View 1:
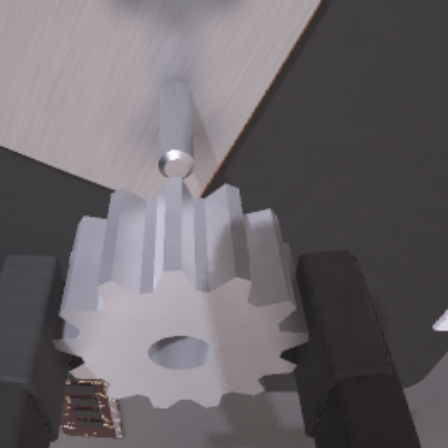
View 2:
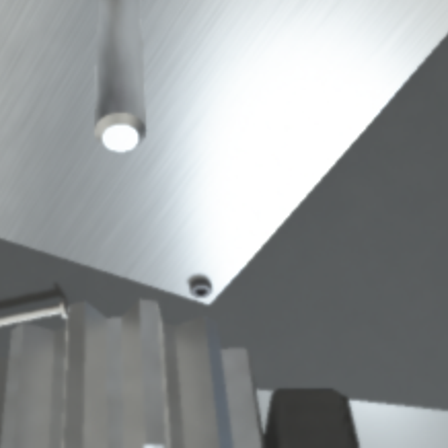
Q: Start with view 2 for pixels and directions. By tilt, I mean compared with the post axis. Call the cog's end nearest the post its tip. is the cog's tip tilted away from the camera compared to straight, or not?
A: yes

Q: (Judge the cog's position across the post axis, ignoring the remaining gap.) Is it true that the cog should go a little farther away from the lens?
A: No
